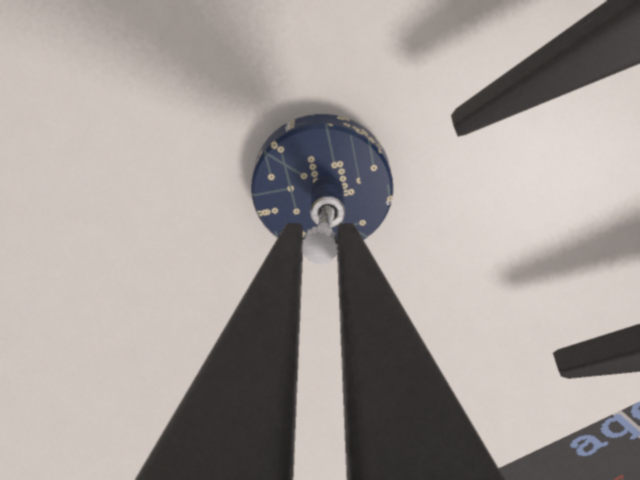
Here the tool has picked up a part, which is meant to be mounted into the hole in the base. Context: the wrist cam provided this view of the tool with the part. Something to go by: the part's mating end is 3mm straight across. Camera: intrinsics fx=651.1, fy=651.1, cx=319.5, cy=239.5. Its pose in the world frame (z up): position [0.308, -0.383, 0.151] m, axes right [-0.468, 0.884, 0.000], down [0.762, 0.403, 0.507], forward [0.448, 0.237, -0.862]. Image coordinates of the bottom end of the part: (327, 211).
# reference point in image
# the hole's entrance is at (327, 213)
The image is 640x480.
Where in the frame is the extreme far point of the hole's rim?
(328, 221)

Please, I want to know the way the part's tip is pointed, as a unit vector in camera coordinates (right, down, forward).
[0.10, -0.45, 0.89]

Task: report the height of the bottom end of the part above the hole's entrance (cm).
0.37 cm

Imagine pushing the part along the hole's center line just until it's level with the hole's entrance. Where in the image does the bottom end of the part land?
(327, 203)

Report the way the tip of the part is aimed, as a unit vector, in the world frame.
[0.01, 0.12, -0.99]

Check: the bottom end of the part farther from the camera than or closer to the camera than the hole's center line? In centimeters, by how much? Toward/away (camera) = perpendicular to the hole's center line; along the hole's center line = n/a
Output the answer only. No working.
Closer, 0.24 cm

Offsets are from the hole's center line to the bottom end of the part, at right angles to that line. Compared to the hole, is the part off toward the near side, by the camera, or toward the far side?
Toward the near side, 2.4 mm.

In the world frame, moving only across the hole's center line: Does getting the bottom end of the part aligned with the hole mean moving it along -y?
No

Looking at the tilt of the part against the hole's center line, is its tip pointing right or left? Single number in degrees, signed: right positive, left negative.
5.8

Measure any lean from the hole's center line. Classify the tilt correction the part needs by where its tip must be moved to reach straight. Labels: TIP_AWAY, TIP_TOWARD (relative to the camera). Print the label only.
TIP_TOWARD

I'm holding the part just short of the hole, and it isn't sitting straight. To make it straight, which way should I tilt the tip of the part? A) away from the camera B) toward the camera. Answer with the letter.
B

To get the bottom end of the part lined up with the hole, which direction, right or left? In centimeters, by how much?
0.00 cm

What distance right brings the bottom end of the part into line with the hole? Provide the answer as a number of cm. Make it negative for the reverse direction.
0.00

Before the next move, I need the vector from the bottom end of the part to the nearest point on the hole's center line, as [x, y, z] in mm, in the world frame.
[2.1, 1.2, 0.0]
